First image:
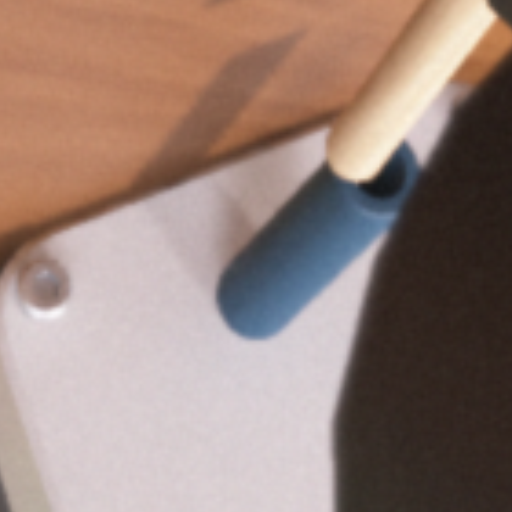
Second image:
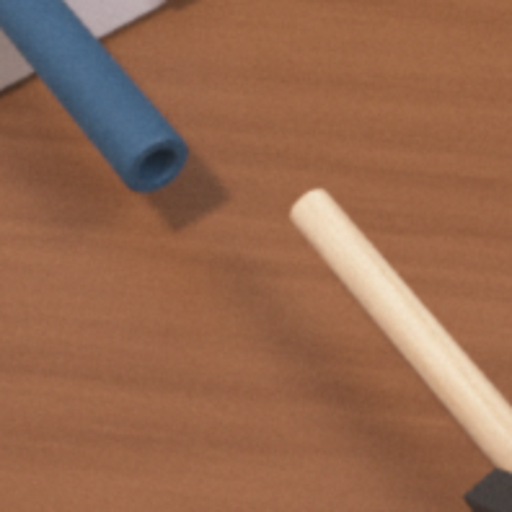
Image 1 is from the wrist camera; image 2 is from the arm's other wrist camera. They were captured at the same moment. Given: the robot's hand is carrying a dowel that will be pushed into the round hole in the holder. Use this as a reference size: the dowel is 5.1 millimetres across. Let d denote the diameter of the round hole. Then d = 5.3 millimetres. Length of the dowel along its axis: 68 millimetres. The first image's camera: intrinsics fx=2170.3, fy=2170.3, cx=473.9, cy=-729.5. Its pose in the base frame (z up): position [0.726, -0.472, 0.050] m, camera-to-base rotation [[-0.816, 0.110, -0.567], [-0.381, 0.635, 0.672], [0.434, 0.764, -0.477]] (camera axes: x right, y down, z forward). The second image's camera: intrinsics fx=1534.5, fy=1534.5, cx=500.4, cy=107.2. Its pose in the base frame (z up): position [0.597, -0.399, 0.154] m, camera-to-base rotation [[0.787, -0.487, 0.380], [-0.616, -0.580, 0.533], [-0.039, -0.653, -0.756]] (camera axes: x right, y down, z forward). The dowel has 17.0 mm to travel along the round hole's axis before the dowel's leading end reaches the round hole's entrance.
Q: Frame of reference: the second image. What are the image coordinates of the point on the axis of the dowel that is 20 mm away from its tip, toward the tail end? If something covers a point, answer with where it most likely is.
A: (412, 329)
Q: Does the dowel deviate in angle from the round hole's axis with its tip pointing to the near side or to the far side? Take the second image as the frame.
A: Near side
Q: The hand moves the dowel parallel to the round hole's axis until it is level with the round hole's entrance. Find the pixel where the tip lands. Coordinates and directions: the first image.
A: (287, 219)
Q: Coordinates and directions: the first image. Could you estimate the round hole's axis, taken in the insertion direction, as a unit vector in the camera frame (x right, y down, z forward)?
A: [-0.38, 0.64, 0.67]
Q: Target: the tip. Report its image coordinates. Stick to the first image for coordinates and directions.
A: (353, 149)
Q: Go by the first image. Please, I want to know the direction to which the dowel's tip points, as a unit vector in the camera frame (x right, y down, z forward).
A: [-0.35, 0.69, 0.64]
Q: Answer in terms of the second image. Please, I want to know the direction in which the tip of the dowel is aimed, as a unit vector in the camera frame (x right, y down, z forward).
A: [-0.62, -0.62, 0.48]
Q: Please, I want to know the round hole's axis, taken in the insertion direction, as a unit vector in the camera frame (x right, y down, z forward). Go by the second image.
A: [-0.62, -0.58, 0.53]
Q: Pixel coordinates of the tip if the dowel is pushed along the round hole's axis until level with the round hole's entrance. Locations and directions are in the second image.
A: (230, 118)
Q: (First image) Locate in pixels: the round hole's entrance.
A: (379, 170)
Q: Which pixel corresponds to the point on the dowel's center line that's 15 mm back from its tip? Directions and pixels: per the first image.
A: (414, 68)
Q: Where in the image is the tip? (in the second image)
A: (309, 206)
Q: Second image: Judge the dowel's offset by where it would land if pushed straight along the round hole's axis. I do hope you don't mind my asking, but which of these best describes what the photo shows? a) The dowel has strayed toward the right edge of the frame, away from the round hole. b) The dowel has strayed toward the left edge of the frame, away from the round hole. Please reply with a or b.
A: a
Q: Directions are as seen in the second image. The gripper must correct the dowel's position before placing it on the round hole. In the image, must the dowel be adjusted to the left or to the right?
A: To the left
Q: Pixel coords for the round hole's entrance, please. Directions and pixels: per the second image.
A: (158, 166)
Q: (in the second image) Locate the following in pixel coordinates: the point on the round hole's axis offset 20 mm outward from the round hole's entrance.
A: (248, 275)
